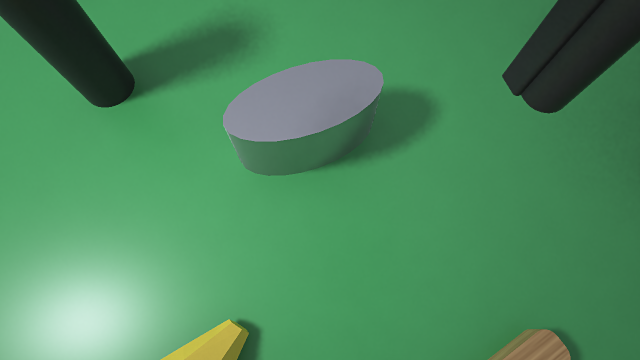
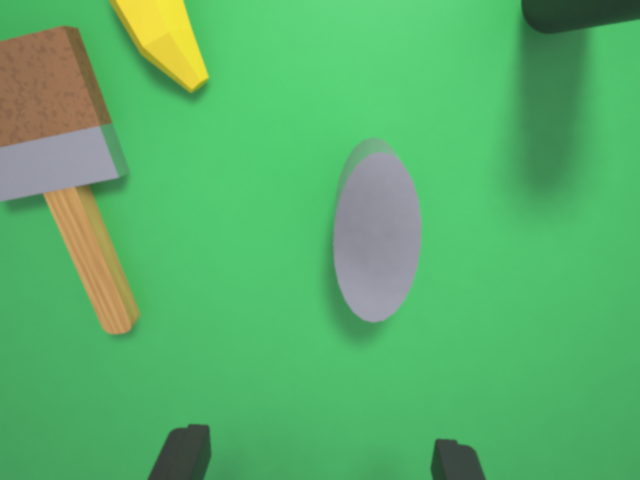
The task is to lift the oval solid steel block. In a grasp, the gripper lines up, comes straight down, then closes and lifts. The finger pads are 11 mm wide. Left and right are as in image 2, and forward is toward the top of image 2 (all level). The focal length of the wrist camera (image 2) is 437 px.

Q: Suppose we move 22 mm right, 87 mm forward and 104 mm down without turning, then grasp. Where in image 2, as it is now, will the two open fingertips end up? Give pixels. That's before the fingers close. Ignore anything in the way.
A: [299, 132] and [453, 138]

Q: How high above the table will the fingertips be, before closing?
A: 13 mm

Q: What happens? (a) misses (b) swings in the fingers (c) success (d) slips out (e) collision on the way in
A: d

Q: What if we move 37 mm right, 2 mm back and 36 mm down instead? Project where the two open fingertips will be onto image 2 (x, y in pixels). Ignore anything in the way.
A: [324, 377] and [506, 388]

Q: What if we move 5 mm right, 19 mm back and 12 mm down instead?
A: [236, 455] and [433, 468]

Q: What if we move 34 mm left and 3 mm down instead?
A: [114, 430] and [329, 443]

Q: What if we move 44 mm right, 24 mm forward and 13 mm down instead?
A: [343, 361] and [564, 373]

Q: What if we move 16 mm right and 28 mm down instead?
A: [270, 384] and [458, 395]
